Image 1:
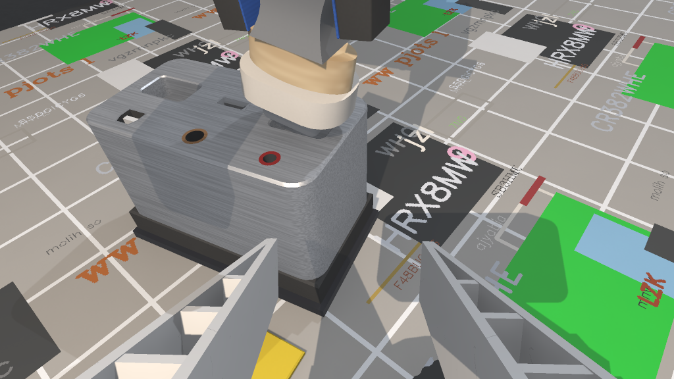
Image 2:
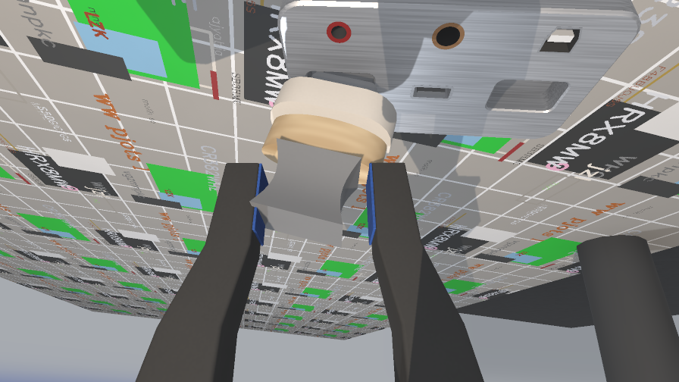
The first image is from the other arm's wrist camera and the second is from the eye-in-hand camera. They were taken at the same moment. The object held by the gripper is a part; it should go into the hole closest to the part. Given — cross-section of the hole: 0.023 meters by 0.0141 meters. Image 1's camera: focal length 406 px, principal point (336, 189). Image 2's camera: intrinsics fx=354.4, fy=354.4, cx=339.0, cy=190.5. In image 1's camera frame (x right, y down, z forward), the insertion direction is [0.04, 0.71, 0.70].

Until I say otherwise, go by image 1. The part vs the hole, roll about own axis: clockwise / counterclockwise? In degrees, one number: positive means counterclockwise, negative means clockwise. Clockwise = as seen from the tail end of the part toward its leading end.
-2
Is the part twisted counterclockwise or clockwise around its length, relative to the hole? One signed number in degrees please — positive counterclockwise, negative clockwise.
-2
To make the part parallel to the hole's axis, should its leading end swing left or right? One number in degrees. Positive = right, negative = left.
+8
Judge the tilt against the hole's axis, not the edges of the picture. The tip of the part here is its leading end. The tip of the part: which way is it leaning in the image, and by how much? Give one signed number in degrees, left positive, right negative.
8°
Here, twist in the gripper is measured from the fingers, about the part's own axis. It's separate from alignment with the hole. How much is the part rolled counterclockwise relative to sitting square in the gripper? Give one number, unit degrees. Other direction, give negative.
0
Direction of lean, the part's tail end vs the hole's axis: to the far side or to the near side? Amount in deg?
Near side, 6 degrees
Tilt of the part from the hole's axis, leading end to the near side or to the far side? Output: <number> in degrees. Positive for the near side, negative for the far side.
-6
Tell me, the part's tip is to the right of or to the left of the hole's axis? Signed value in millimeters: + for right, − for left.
-2
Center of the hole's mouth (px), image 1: (303, 121)
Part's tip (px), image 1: (297, 116)
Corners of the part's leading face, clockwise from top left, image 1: (262, 115), (282, 97), (331, 118), (313, 138)
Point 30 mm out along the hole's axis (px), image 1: (293, 42)
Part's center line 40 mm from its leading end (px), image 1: (302, 9)
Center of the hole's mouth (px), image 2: (340, 88)
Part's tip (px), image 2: (344, 91)
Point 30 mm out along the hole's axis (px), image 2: (332, 159)
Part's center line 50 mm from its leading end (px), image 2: (301, 218)
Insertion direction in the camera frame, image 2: [0.08, -0.88, 0.46]
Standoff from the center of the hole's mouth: 2 mm
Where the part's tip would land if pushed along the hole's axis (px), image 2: (345, 86)
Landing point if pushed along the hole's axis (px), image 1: (298, 121)
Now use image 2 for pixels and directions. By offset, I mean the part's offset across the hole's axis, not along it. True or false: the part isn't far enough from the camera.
True
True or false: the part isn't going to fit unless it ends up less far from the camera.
False
